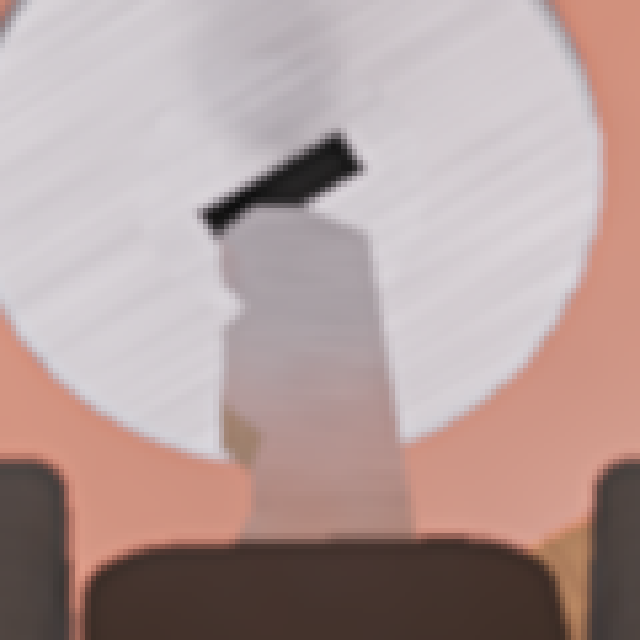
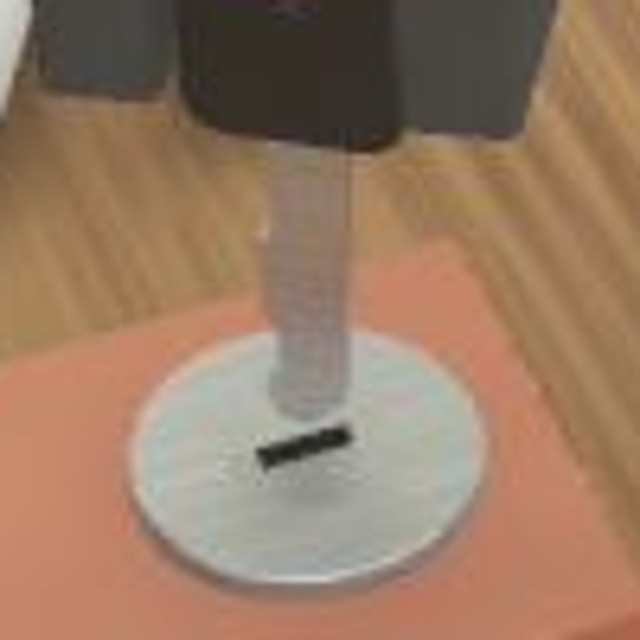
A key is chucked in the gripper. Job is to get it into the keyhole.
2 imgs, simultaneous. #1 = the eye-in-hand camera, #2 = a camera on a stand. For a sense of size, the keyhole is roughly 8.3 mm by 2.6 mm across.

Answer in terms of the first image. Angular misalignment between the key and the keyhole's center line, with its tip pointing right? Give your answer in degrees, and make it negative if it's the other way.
-3
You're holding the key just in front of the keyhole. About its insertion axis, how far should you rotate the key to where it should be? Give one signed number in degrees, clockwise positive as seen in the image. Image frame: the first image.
-32°
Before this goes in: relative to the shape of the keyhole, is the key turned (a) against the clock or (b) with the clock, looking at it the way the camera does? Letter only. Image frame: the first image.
b
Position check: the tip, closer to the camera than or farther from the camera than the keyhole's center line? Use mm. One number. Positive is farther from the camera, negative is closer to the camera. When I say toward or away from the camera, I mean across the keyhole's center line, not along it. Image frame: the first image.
0.0
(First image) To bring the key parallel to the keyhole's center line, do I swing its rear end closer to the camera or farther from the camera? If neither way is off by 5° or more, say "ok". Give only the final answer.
ok
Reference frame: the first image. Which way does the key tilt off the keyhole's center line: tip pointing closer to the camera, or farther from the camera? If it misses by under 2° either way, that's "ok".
ok
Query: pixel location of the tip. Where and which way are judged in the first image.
[280, 231]
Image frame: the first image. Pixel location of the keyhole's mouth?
[281, 191]
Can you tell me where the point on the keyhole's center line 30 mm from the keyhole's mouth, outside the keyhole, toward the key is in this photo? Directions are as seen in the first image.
[271, 502]
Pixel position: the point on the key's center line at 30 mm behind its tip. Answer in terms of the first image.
[313, 553]
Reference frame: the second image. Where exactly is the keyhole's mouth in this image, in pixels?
[304, 447]
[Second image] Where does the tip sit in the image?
[301, 411]
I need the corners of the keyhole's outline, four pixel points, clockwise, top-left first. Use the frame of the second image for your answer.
[254, 450], [345, 423], [355, 444], [263, 470]
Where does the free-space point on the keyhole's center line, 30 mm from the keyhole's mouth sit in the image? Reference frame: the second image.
[280, 185]
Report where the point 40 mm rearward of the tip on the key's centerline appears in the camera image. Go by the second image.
[296, 49]
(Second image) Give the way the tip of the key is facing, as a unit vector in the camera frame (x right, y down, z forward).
[0.01, 0.66, 0.75]
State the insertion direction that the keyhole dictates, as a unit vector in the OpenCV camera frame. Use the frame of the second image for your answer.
[0.06, 0.67, 0.74]
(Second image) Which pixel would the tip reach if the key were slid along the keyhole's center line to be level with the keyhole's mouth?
[305, 447]
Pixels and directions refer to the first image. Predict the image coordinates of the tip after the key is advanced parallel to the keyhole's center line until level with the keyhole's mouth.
[281, 191]
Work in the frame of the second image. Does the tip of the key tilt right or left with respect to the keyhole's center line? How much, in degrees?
Left, 3°
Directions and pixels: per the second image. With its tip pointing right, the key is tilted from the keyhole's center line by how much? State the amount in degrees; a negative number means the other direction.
-3
